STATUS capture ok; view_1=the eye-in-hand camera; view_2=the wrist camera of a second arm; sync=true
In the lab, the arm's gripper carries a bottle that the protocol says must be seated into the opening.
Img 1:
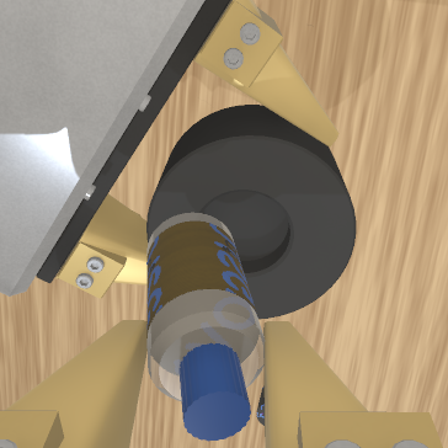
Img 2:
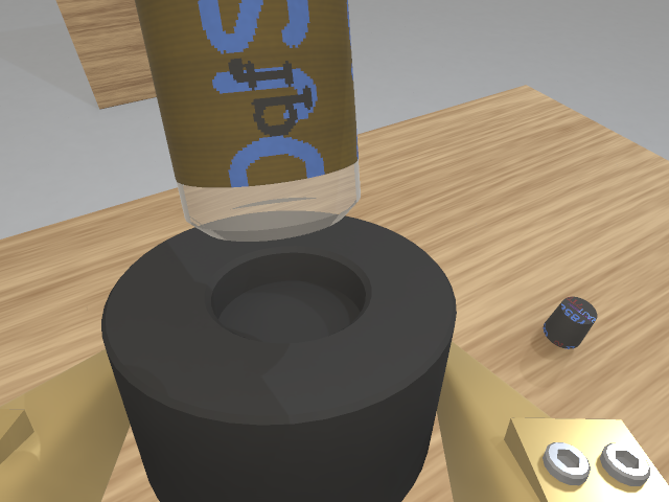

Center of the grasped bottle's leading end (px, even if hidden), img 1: (190, 247)
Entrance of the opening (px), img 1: (243, 235)
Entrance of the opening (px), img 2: (289, 286)

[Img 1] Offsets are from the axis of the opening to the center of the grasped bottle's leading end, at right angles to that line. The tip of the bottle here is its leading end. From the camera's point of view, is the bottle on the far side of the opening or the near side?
The near side

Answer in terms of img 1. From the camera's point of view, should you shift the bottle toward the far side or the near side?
The far side
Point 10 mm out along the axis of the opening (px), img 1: (243, 252)
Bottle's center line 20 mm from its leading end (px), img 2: (252, 53)

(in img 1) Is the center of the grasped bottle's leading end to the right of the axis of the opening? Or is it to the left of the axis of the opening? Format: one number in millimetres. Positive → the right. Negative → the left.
-15
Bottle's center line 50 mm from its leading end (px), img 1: (212, 383)
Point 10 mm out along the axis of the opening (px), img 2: (287, 241)
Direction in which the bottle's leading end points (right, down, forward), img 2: [0.09, 0.93, 0.37]
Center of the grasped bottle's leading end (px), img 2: (276, 216)
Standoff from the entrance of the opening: 23 mm
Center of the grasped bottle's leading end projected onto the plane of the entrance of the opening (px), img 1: (198, 209)
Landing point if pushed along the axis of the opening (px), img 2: (282, 345)

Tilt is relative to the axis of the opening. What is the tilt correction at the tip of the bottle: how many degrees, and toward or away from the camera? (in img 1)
1.8° toward the camera

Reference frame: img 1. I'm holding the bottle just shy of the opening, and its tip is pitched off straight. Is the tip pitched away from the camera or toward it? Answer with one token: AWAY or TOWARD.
AWAY

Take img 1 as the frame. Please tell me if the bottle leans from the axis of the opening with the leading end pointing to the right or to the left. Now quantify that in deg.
Left, 10.5°

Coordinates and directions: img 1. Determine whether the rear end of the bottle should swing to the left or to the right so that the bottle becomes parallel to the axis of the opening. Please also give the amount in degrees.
Left, 10.5°

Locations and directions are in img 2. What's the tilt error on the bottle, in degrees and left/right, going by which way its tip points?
5.4° right

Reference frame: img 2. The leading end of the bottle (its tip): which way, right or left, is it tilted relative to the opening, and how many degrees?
Right, 5.4°

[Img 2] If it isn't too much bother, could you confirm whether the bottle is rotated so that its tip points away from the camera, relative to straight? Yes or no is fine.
No

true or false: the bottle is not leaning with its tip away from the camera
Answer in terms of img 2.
true
